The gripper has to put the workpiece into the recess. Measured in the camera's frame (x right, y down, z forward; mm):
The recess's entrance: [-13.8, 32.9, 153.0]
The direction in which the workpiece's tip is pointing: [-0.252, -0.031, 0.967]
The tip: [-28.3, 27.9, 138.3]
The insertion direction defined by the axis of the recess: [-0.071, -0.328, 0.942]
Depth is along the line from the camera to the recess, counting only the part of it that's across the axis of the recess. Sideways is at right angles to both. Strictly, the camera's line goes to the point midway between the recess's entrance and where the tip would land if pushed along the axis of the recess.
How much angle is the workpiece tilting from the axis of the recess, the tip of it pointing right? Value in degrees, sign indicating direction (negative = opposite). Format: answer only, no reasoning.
-8
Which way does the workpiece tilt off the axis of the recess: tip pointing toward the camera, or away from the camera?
Away
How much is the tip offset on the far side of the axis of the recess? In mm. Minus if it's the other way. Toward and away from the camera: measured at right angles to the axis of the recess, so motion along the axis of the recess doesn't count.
-7.1
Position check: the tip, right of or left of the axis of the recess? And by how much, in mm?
Left, 16.6 mm
